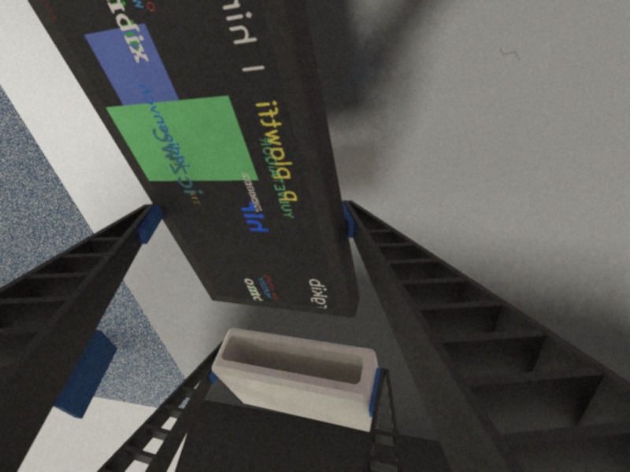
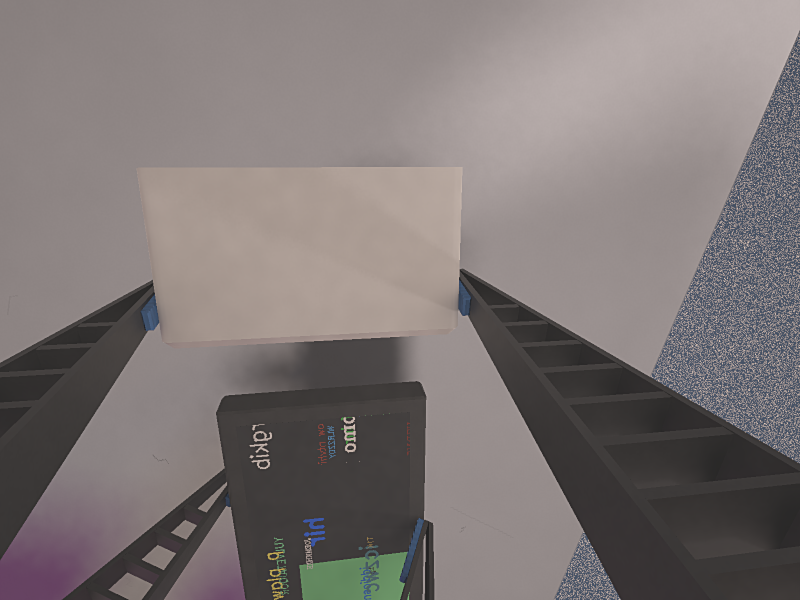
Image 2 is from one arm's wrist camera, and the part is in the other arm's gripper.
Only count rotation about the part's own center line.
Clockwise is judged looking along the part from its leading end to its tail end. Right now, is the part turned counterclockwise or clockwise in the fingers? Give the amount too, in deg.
counterclockwise, 23°
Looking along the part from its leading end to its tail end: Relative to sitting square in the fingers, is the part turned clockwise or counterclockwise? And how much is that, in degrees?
counterclockwise, 23°
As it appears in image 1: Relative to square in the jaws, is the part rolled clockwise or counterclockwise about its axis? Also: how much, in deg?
clockwise, 23°
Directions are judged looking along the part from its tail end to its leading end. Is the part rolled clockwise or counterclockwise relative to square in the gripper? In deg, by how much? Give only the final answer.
clockwise, 23°
